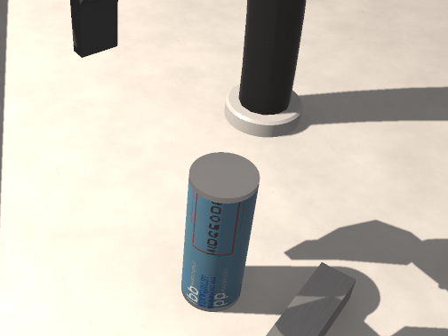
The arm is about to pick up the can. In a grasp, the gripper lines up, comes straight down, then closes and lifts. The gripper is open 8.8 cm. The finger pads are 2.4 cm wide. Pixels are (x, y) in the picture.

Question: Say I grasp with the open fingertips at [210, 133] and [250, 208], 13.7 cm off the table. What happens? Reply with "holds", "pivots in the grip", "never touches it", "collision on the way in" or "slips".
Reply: never touches it
